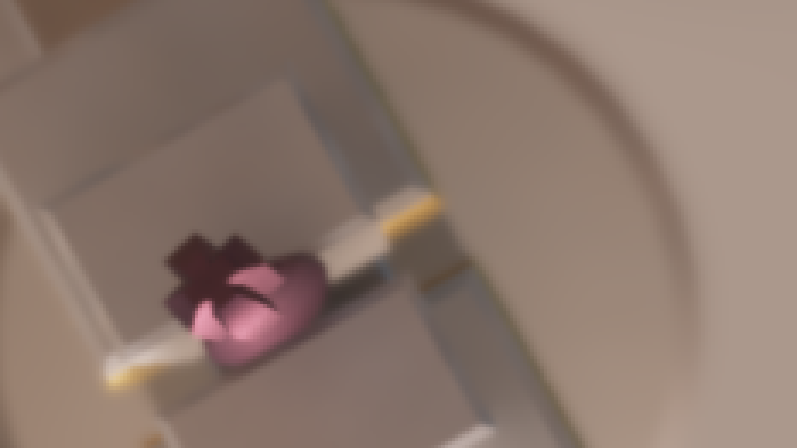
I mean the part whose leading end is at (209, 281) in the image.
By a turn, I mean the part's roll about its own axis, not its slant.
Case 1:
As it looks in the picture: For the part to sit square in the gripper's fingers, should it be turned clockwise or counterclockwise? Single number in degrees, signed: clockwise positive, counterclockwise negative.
14.0

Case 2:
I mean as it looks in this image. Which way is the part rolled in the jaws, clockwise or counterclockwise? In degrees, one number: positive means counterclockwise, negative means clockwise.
14.0
